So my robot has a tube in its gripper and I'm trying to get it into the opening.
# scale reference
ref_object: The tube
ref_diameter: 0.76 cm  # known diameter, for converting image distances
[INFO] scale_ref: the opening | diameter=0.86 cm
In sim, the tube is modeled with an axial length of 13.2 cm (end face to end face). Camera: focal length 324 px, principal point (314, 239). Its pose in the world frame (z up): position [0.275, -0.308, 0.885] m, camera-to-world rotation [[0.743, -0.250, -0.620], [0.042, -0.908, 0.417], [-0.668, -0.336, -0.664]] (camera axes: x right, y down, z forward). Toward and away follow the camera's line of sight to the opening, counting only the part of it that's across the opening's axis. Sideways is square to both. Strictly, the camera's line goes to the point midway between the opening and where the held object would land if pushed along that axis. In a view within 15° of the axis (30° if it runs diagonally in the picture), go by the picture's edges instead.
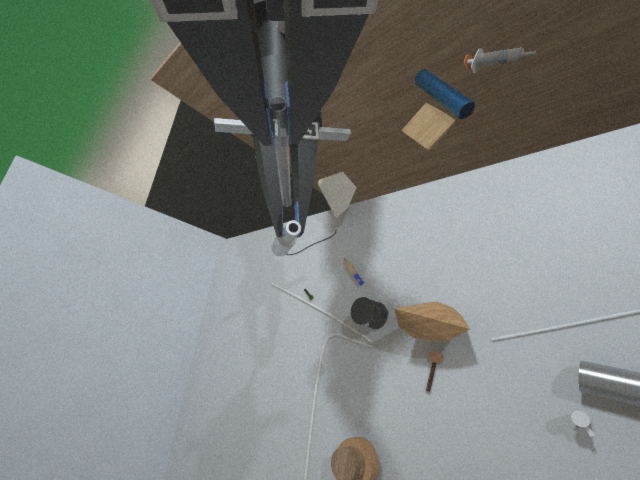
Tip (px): (286, 202)
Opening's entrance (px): (293, 227)
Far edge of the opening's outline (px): (295, 223)
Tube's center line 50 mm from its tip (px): (284, 178)
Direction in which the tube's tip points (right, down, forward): [-0.05, 0.21, 0.98]

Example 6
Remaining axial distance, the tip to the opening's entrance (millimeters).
Unclear from this far: probably 0 to 21 mm. A closer look would settle it.
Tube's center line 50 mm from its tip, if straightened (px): (297, 178)
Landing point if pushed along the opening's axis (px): (285, 205)

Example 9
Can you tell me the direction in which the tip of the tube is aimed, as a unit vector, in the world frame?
[-0.70, 0.21, -0.68]

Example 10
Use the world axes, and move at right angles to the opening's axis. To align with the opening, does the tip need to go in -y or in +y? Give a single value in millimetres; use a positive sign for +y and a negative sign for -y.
-18

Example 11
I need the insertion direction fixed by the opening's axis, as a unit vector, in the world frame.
[-0.81, 0.18, -0.55]

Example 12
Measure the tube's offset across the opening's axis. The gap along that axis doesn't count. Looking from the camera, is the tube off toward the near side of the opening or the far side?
Far side

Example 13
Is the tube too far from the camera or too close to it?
Too far from the camera, by 14 mm.

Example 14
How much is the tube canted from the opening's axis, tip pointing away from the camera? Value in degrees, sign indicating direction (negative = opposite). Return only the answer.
5

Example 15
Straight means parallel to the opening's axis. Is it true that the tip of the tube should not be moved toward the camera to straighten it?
No

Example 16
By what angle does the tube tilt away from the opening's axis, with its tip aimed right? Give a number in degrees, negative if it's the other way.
9

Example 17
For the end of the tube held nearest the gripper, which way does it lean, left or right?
left

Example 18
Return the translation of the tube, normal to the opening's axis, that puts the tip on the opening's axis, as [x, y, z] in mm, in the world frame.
[1.9, -18.5, -9.0]
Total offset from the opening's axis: 21 mm
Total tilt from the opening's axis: 10 degrees
